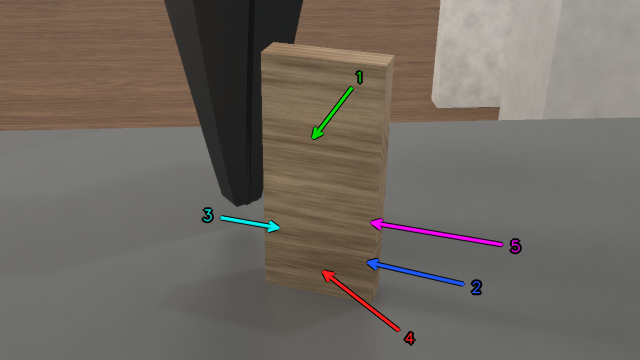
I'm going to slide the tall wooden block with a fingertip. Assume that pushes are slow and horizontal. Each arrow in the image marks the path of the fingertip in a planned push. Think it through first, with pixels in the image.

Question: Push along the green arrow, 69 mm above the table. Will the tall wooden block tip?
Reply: Center of mass: (324, 178)
Path: (351, 88) to (313, 137)
The push is 69 mm up, and the edge of the base is 6 mm past the center of mass.
Tipping takes table friction over about 0.1, and most tables have more.
Answer: Yes.
